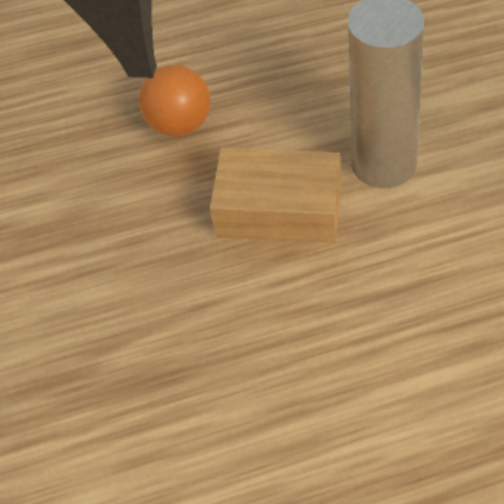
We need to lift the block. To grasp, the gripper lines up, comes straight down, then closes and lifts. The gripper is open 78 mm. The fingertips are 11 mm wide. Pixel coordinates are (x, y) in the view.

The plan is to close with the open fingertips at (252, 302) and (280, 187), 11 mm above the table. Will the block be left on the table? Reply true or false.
true
